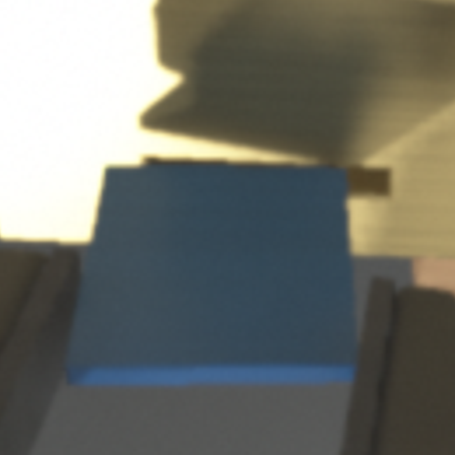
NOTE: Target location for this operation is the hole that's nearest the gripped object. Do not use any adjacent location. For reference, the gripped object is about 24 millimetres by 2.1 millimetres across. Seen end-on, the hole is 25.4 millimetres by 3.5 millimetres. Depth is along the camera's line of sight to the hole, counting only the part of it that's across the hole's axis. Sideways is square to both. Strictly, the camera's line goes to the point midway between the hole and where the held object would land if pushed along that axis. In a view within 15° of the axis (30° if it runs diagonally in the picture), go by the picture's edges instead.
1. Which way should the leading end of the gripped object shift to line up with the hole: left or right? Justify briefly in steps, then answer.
Leading end at [227, 172], hole at [267, 178]
Gap along the axis ≈ 3.4 mm
Pushed straight in, it lands at [233, 155]
Its miss has a component of 39.3 px left
Scale that way ≈ 9.82 px/mm
Offset = 39.3 / 9.82 = 4.0 mm
=> right
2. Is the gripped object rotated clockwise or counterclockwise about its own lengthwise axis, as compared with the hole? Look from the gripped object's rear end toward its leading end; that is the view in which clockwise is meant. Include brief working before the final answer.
Across its leading end, its midline runs from [104, 170] to [346, 174]
Matched to the hole, that would run from [104, 176] to [346, 169]
So it's rolled about 3° clockwise
=> clockwise
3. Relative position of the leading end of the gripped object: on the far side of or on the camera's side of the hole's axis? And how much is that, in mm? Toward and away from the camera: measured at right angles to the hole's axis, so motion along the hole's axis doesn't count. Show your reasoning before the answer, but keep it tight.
Leading end at [227, 172], hole at [267, 178]
Gap along the axis ≈ 3.4 mm
Pushed straight in, it lands at [233, 155]
Its miss has a component of 10.9 px towards the camera
Scale that way ≈ 7.93 px/mm
Offset = 10.9 / 7.93 = 1.4 mm
=> camera's side, 1.4 mm
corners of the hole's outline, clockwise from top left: [143, 157], [388, 170], [388, 198], [146, 185]
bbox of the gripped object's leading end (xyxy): [103, 161, 346, 183]
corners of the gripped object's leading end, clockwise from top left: [103, 161], [346, 166], [345, 183], [104, 179]
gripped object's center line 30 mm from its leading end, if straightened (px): [162, 359]
